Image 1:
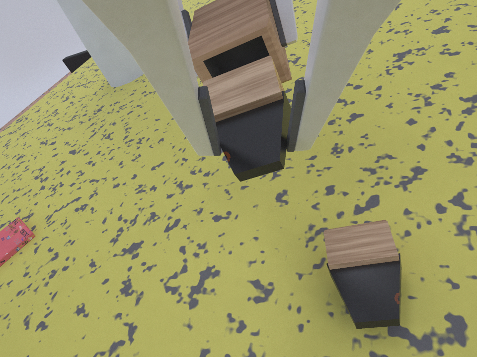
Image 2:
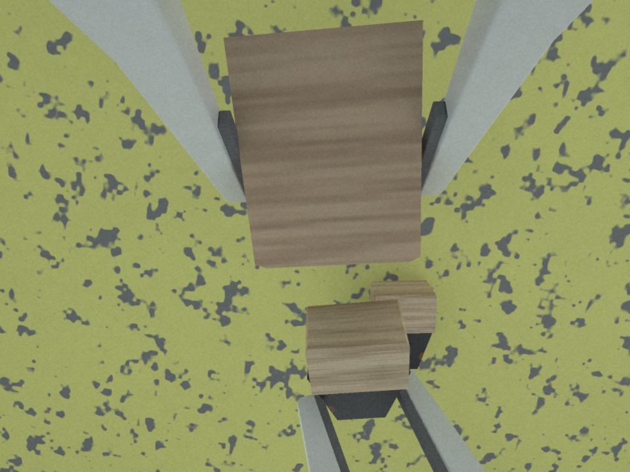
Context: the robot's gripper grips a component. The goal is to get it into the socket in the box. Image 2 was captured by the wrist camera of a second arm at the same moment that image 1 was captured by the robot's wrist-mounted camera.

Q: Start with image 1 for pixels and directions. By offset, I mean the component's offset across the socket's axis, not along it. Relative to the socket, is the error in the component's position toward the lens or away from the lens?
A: Toward the lens

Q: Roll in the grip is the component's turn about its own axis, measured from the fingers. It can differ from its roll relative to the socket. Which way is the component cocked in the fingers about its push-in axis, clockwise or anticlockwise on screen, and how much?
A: anticlockwise, 18°

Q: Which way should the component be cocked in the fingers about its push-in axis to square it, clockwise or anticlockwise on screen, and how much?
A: clockwise, 18°

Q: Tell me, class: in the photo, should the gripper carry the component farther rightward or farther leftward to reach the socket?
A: It should carry it farther leftward.

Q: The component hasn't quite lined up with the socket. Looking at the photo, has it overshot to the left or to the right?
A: It has overshot to the right.

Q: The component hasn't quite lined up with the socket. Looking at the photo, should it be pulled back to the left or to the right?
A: It should be pulled back to the left.

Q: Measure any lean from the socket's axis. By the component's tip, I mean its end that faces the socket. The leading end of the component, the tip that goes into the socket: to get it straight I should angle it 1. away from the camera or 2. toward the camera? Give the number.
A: 1

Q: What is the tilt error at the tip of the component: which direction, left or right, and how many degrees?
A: Left, 6°

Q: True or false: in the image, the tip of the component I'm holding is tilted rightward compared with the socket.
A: False

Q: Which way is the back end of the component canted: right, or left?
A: It's canted right.

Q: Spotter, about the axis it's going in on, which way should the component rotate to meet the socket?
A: Counterclockwise
